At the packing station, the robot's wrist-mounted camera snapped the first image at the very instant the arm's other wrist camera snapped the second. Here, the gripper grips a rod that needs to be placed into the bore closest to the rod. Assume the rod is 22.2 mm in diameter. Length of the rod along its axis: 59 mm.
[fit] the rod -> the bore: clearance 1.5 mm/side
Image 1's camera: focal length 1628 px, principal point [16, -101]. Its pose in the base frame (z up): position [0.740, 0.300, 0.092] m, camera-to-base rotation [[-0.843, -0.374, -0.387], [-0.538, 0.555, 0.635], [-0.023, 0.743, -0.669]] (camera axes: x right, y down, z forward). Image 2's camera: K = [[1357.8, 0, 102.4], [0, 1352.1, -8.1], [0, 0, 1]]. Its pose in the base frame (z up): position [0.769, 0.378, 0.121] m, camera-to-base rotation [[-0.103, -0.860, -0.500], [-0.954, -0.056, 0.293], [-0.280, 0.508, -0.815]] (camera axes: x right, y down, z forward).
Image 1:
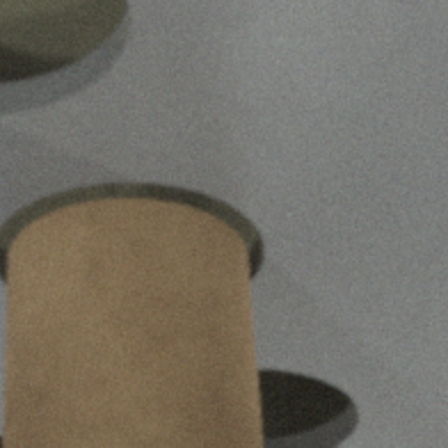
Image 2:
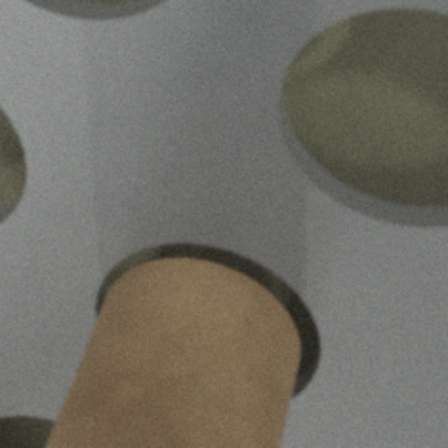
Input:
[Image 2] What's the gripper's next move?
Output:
It's lined up and straight, so slide it straight in.
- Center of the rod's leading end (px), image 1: [127, 262]
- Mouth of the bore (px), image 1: [127, 256]
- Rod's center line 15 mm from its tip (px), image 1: [131, 416]
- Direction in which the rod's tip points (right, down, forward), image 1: [0.02, -0.74, 0.67]
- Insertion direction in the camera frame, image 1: [0.02, -0.74, 0.67]
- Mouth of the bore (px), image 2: [205, 331]
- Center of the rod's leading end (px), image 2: [199, 335]
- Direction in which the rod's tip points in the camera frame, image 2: [0.28, -0.51, 0.82]
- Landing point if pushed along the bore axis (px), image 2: [200, 334]
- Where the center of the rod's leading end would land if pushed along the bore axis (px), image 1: [127, 260]

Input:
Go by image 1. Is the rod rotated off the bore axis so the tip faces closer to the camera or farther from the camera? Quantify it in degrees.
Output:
0.0 degrees
